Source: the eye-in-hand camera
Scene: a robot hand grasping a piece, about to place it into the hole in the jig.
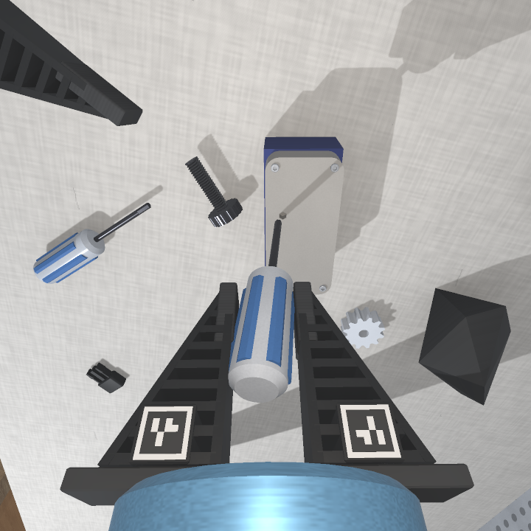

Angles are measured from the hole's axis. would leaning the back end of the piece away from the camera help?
no

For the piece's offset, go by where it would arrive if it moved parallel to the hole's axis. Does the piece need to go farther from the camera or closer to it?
Closer to the camera, by 2.0 mm.

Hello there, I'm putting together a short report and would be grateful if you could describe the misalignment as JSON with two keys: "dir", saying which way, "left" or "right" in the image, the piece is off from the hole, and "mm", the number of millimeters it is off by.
{"dir": "left", "mm": 2.8}

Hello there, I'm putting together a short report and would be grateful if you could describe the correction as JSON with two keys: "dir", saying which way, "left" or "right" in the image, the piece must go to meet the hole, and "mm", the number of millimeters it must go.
{"dir": "right", "mm": 2.8}

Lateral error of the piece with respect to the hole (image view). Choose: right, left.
Left

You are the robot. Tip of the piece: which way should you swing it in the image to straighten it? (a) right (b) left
b

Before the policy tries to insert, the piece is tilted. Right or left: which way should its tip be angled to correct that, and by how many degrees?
Left, 4 degrees

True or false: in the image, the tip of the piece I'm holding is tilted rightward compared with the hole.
True
